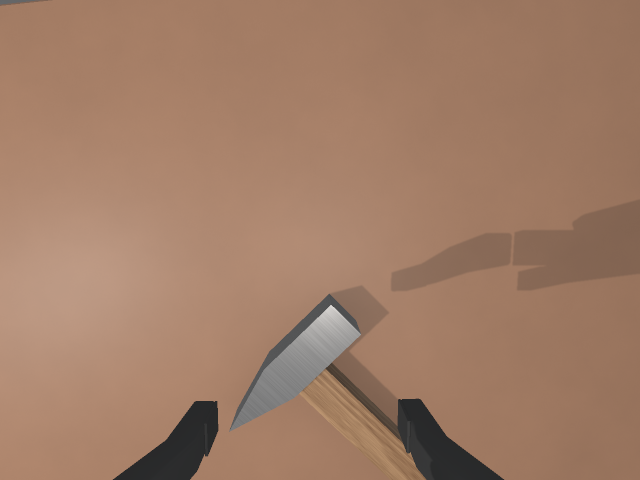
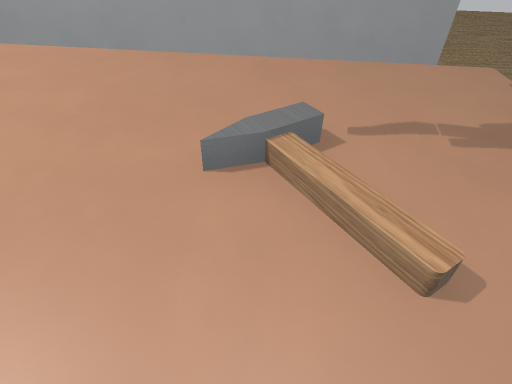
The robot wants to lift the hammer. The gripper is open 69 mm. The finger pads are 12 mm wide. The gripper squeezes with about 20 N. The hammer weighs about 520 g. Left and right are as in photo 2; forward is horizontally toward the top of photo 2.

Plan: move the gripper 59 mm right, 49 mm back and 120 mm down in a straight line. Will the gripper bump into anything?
Yes.
